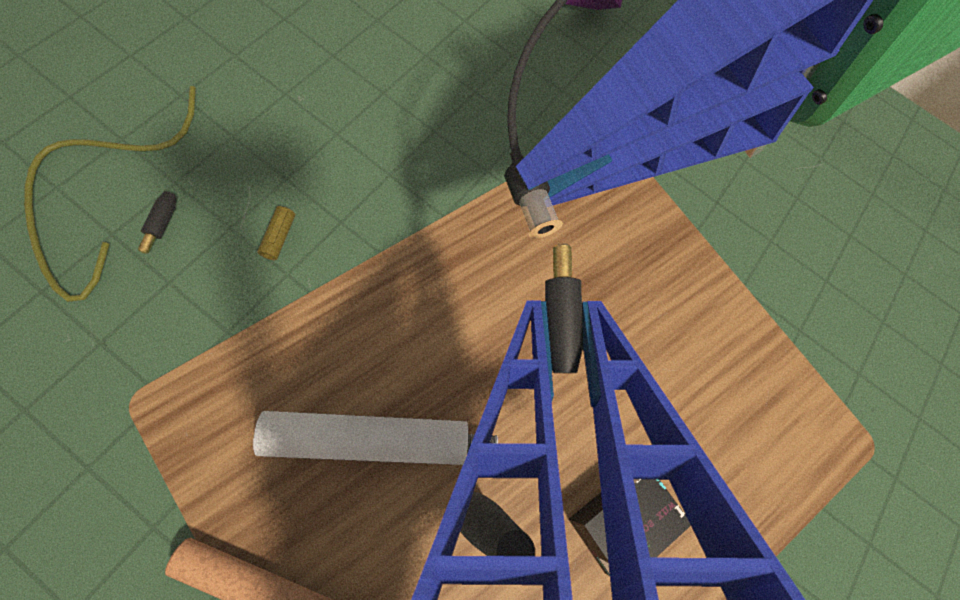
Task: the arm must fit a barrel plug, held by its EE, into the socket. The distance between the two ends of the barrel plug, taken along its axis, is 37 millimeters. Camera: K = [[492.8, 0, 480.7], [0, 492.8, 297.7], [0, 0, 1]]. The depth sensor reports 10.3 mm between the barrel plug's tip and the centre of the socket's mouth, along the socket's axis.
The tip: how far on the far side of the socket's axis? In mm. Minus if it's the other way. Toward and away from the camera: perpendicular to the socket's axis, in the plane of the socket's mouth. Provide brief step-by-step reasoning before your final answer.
Tip at (562, 245), socket at (545, 229)
Gap along the axis ≈ 10.3 mm
Pushed straight in, it lands at (549, 215)
Its miss has a component of 11.4 px to the near side
Scale that way ≈ 1.2 px/mm
Offset = 11.4 / 1.2 = 9.5 mm
Answer: -9.5

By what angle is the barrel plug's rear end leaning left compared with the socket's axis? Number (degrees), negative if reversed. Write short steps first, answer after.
Tip at (562, 245)
30 mm back along its center line: (564, 346)
If it were straight, that would be at (600, 339)
The difference has a component of 36.2 px left
At about 3.59 px/mm, that's 36.2 / 3.59 = 10.1 mm
Its rear end leans asin(10.1 / 30) = 20° that way, so its tip points right
Answer: 20
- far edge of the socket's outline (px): (547, 232)
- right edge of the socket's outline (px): (554, 225)
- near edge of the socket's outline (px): (544, 226)
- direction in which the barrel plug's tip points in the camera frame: [0.01, -0.98, 0.19]
